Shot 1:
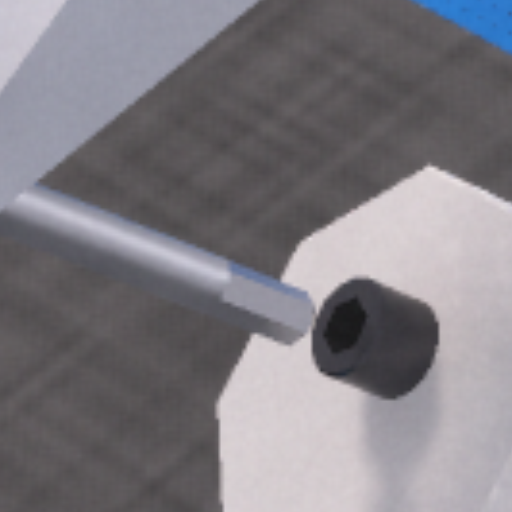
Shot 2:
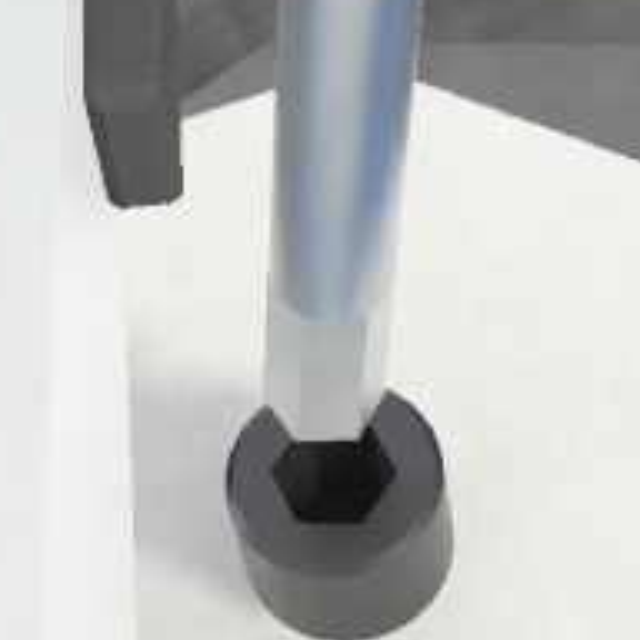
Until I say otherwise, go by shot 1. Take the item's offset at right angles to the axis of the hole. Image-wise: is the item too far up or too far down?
Too far down
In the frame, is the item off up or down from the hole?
down
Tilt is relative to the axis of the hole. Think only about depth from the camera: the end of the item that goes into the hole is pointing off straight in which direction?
Toward the camera
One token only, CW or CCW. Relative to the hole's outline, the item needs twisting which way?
CW
